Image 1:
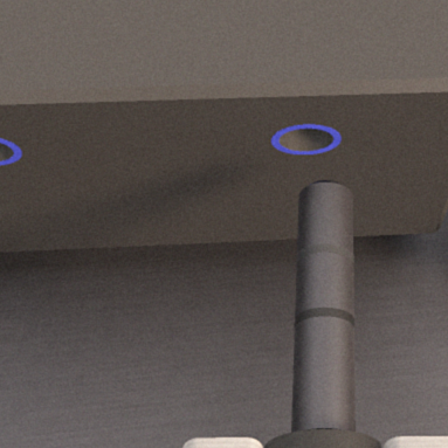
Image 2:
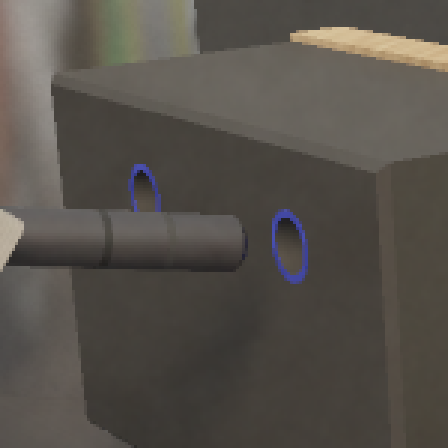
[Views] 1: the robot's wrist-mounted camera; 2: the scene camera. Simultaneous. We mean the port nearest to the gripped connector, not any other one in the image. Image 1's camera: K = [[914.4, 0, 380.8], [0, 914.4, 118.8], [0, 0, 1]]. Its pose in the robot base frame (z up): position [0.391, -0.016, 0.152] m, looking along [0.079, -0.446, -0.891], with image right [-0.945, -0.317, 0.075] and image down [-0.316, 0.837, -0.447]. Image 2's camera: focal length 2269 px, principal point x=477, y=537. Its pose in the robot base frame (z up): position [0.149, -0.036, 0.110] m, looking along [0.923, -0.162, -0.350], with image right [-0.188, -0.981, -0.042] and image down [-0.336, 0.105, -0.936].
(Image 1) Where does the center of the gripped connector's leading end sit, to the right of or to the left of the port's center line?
Right
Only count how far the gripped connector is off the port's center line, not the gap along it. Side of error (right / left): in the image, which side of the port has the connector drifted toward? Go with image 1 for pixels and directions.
Right
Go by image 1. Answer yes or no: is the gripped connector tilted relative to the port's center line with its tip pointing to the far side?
Yes
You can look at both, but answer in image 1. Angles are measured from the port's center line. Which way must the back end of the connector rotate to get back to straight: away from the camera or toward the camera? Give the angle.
Away from the camera, 11°
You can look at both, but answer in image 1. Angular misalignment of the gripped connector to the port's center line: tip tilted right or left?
Right
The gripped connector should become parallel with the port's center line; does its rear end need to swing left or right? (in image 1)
Right
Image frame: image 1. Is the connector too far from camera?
No
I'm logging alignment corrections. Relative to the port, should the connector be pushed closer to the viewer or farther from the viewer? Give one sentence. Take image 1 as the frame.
It should be pushed farther from the viewer.
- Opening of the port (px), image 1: x=306, y=139
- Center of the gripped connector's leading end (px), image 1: x=325, y=190
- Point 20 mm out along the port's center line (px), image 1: x=312, y=299
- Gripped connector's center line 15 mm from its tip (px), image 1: x=324, y=307
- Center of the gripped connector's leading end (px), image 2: x=239, y=244
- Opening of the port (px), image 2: x=289, y=246
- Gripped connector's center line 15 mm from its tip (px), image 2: x=114, y=239
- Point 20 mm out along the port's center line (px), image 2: x=132, y=275
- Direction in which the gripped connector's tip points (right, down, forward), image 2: [0.86, -0.03, 0.52]
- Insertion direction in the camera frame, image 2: [0.83, -0.23, 0.51]
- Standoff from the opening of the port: 7 mm
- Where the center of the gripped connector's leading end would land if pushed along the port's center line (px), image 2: x=296, y=233
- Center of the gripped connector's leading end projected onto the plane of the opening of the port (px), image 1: x=323, y=132
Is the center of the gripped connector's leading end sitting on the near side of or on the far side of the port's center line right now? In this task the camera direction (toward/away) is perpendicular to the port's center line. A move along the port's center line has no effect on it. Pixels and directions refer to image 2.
Near side
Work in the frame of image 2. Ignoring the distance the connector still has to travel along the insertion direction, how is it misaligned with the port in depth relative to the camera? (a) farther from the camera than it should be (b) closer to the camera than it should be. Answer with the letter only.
b
